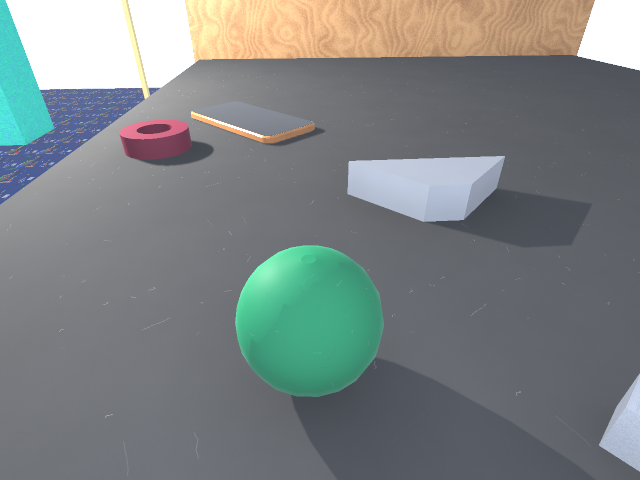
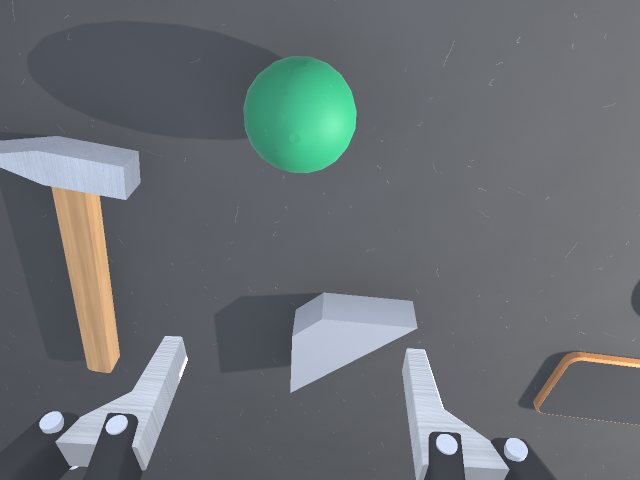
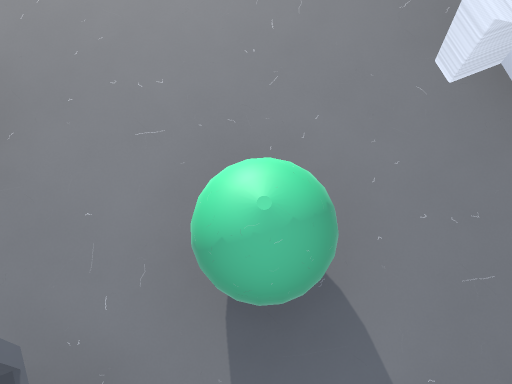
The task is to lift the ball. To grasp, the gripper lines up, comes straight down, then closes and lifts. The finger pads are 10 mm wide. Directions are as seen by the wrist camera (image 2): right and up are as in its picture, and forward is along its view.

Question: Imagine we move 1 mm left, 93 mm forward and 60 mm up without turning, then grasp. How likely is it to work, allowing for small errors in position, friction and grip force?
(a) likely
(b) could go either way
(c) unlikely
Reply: c

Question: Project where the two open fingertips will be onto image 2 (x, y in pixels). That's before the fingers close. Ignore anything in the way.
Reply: [241, 183] and [366, 188]

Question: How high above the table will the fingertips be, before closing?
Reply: 37 mm

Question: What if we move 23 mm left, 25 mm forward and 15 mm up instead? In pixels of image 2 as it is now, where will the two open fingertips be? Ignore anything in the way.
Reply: [141, 288] and [323, 297]

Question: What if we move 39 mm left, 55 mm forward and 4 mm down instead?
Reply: [132, 324] and [283, 331]

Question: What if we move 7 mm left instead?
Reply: [162, 348] and [381, 360]

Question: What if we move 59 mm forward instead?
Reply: [228, 314] and [376, 321]

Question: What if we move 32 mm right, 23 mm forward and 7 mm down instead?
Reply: [300, 353] and [486, 363]

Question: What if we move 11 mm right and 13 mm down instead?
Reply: [221, 393] and [441, 405]

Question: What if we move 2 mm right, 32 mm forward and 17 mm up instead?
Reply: [217, 279] and [391, 287]

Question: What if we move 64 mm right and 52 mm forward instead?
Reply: [380, 316] and [536, 324]
